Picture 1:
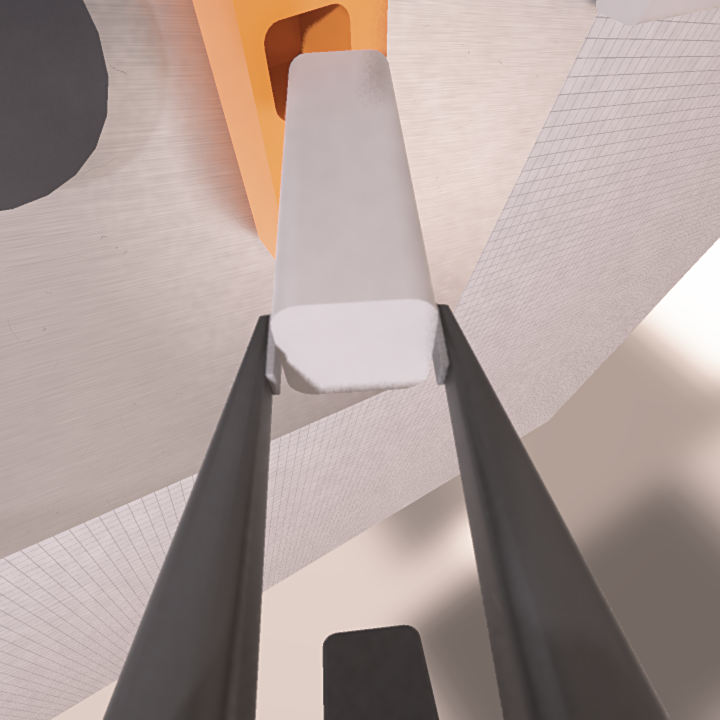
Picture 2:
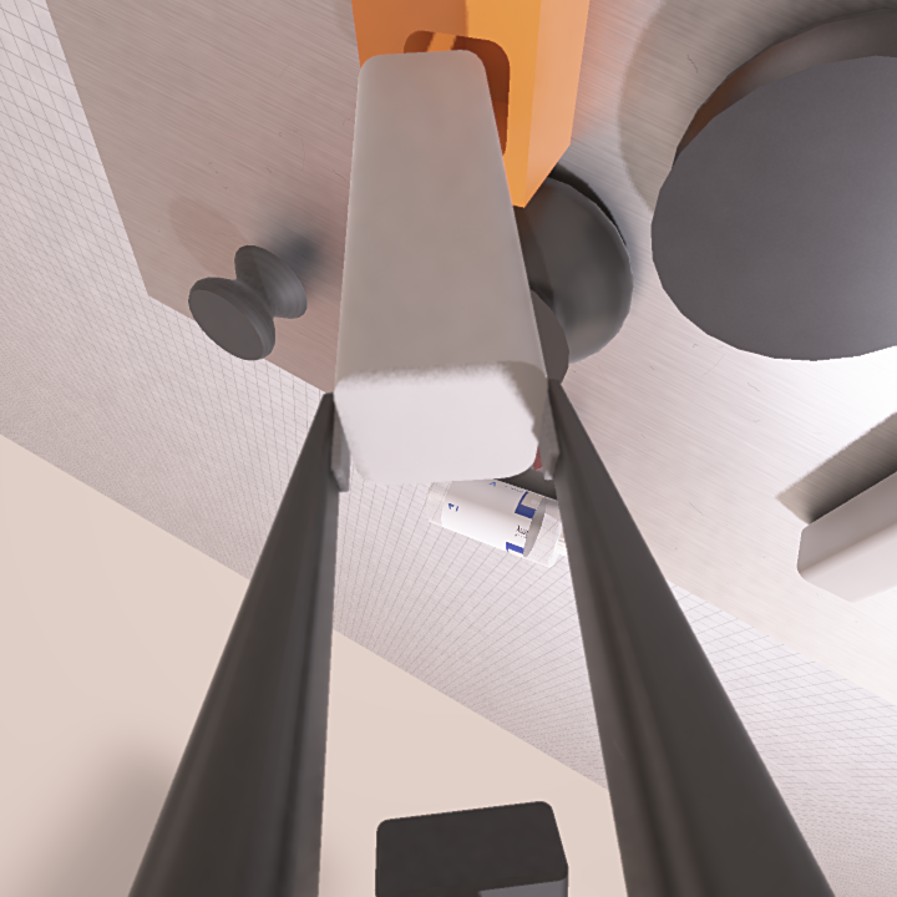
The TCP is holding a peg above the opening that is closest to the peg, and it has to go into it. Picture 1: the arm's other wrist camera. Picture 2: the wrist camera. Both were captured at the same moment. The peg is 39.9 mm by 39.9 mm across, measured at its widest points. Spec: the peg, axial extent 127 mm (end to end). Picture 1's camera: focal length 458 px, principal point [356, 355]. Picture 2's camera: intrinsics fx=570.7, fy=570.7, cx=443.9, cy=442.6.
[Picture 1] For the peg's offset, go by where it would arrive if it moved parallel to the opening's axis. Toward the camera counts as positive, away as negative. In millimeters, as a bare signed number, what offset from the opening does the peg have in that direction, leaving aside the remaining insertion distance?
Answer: -2.3

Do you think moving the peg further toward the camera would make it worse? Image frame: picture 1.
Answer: No

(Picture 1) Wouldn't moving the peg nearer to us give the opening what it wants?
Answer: Yes

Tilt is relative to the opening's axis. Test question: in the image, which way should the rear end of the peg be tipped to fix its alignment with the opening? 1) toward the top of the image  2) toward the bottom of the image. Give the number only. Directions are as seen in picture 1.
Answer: 1

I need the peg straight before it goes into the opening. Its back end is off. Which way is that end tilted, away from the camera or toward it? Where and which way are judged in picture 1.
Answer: Toward the camera.

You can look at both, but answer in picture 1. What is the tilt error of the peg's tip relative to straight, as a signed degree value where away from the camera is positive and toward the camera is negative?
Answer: +22°

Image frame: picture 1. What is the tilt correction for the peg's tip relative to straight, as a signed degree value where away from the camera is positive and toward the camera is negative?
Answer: -22°

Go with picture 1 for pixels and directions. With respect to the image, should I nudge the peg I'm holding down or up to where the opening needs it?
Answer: up
